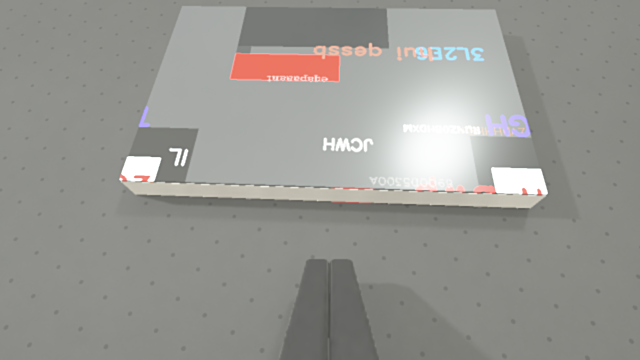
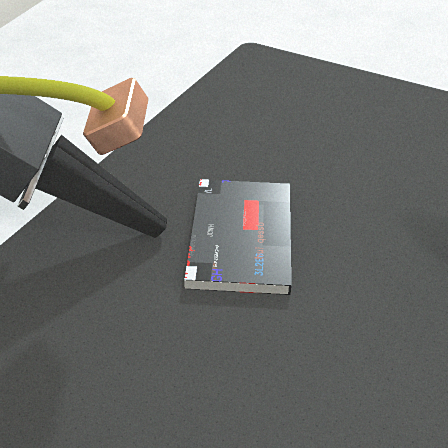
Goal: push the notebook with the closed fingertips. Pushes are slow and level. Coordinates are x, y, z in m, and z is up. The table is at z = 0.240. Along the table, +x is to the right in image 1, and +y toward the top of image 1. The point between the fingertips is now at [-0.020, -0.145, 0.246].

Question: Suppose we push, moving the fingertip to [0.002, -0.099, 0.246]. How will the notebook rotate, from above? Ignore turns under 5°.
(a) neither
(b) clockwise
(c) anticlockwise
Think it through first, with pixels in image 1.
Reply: The push goes from [329, 279] to [390, 150].
In image 1, it goes mostly up.
The center of mass is at [332, 94].
The push's line passes right of the center of mass.
Pushing up, right of the center of mass, turns it counterclockwise.
Answer: c

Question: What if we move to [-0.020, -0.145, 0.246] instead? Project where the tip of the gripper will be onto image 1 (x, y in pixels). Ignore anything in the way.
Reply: [329, 279]
